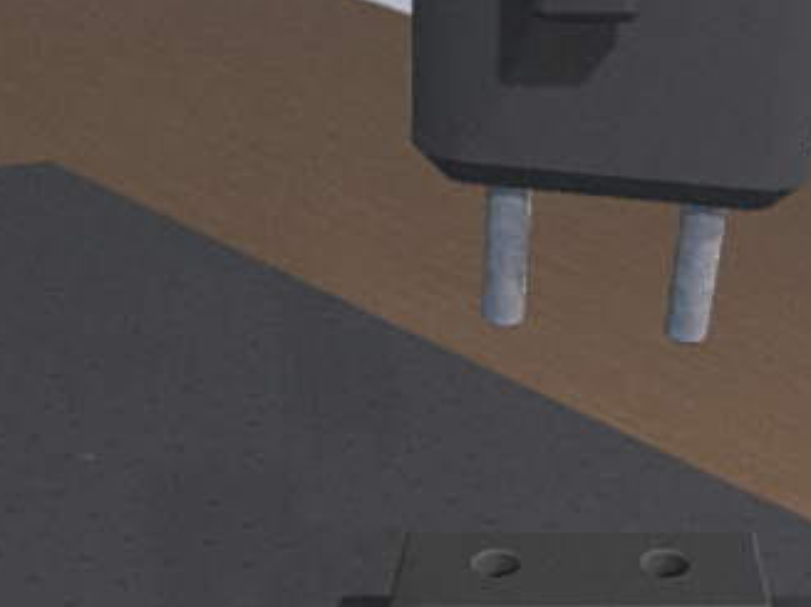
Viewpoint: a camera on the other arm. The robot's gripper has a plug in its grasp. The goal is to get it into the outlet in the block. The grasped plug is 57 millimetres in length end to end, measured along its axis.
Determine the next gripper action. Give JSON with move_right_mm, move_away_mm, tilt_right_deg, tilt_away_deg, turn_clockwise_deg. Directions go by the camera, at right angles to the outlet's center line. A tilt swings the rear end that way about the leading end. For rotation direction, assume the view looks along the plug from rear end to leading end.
{"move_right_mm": -1.2, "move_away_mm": -5.2, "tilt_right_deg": -5, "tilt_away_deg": 3, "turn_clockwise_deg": -1}
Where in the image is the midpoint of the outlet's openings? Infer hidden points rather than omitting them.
(581, 562)
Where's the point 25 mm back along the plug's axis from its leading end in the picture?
(619, 76)
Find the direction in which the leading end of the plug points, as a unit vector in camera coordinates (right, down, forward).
[-0.09, 0.81, 0.58]
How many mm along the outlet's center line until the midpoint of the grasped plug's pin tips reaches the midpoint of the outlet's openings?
25.6 mm
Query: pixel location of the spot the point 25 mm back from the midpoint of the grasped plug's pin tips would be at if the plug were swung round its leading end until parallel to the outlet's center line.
(594, 72)
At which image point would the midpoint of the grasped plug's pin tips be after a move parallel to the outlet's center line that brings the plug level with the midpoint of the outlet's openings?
(591, 537)
